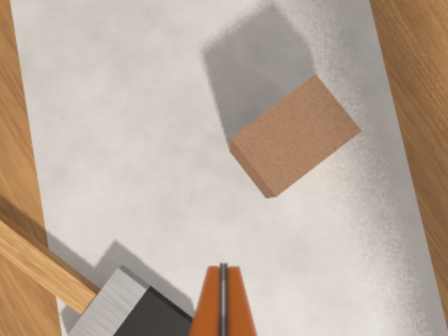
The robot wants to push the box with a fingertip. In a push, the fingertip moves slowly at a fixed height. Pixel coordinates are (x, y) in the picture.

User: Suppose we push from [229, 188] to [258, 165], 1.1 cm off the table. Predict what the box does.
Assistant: It slides along with almost no turn.

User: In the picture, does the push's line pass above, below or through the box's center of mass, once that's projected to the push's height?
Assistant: Through it
